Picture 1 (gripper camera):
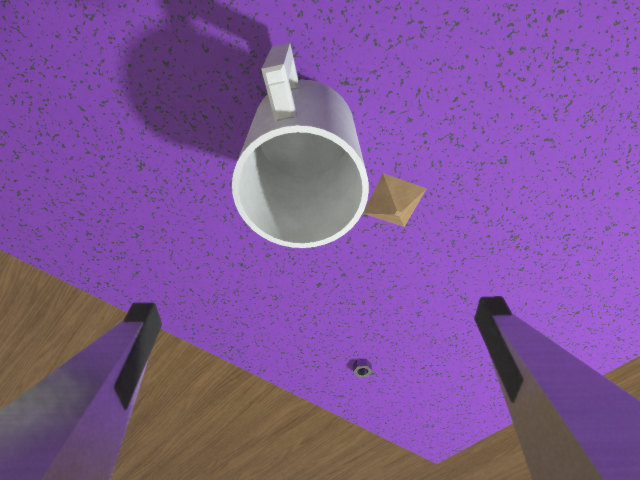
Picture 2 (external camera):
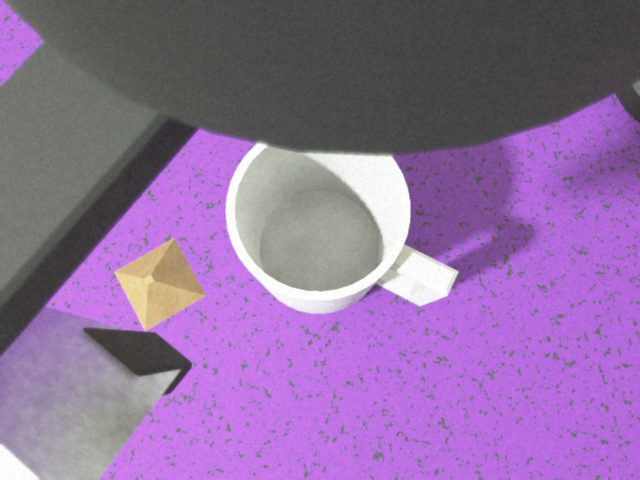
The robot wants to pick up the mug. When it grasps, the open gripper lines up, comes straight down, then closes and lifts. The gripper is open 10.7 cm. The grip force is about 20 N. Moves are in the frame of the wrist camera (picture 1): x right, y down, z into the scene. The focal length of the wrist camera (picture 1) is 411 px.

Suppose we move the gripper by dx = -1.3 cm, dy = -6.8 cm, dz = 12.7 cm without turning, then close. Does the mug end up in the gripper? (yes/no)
yes

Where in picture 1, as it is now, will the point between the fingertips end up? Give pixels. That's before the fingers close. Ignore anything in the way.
(298, 172)

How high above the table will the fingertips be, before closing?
6.7 cm

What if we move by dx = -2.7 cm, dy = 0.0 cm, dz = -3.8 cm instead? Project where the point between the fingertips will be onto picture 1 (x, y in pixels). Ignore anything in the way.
(208, 337)

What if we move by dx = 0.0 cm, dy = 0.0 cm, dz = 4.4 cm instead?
(318, 293)
